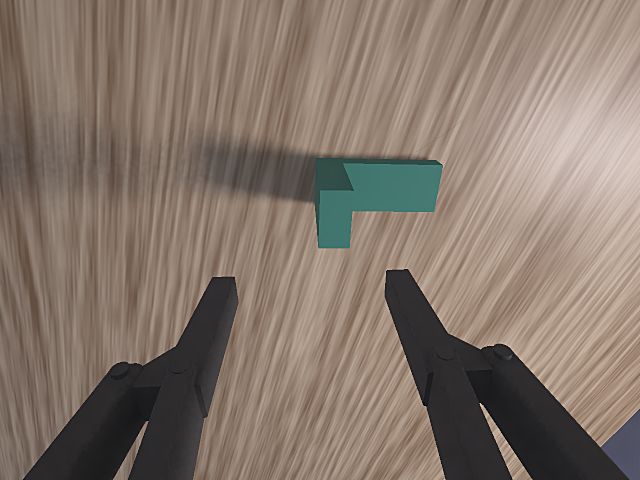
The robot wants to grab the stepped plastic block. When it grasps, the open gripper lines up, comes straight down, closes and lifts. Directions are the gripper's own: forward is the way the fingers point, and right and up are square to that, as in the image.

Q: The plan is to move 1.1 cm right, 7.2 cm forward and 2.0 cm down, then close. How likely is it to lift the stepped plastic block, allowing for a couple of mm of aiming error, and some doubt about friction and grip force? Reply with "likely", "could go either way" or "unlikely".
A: unlikely
